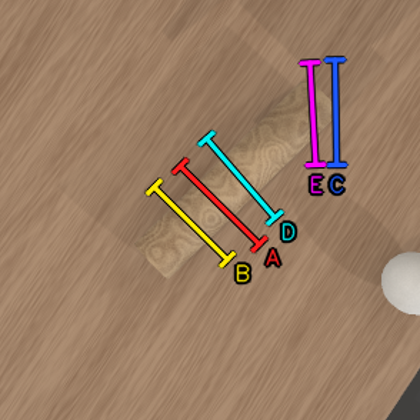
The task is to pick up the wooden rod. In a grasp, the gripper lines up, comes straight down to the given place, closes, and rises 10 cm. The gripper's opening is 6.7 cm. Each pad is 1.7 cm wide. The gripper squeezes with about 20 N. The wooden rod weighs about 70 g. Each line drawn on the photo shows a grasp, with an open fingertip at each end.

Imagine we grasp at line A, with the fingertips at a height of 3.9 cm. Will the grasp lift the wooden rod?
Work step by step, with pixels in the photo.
Open fingertips: (180, 166) and (259, 244)
Way in: clear.
Between the pads: nothing. They close 0.8 cm short of it.
Answer: No
